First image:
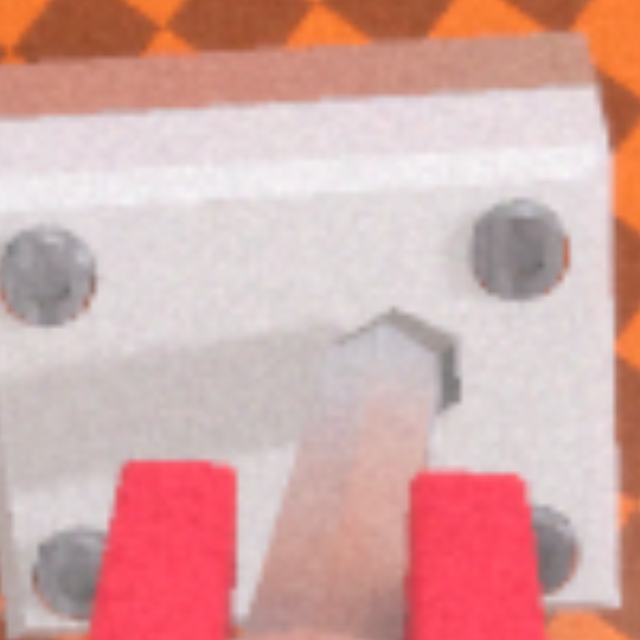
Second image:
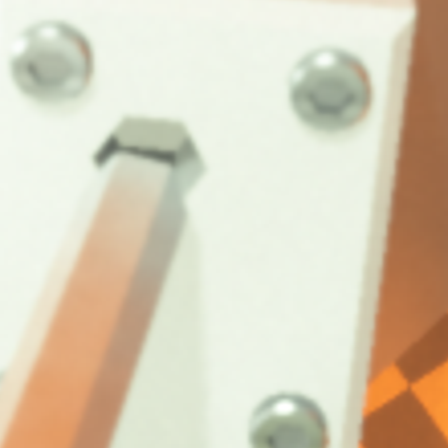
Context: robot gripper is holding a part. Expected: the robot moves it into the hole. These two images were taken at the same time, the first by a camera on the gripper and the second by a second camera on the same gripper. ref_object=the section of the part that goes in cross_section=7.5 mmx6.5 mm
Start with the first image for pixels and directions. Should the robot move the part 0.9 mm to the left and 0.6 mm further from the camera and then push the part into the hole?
No. That move goes the wrong way. Swing the part's tail end 3 degrees to the right and 9 degrees further from the camera, pivoting on its tip. Twist it 6 degrees anticlockwise, as seen from its tail end. Move the part 0.9 mm to the right and 0.6 mm further from the camera. Then slide it straight in.
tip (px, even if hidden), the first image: (382, 383)
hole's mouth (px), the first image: (397, 372)
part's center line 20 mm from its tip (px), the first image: (362, 479)
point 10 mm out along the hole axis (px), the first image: (399, 442)
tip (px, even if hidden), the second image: (138, 195)
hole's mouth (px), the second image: (149, 163)
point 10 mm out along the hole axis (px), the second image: (145, 236)
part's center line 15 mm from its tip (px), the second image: (92, 316)
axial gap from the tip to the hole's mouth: 3.0 mm
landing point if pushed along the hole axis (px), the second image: (139, 174)
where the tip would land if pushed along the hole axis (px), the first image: (382, 363)
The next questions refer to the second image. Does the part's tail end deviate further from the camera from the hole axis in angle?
yes
